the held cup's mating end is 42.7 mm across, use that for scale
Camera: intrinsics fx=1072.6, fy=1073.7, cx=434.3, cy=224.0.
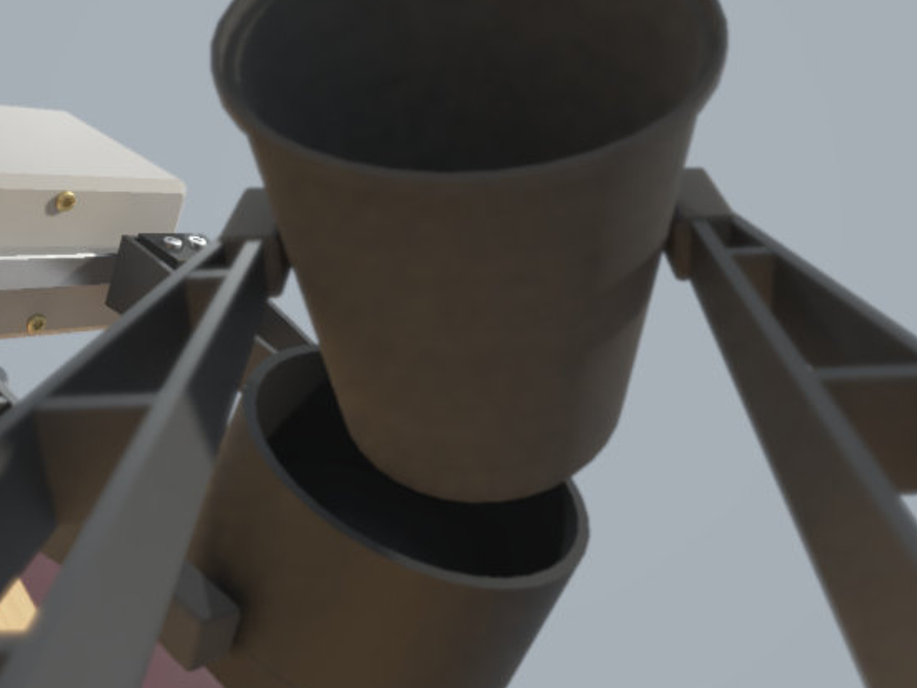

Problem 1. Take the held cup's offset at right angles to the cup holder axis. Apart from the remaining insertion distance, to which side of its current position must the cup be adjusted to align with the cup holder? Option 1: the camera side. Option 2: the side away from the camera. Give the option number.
2

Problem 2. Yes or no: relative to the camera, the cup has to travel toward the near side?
No

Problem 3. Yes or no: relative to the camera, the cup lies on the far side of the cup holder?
No

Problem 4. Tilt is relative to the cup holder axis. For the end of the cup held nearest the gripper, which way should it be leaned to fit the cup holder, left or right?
right

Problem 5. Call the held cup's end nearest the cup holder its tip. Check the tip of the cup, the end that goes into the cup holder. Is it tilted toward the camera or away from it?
Away from it

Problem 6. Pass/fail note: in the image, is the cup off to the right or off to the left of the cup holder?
Off to the right
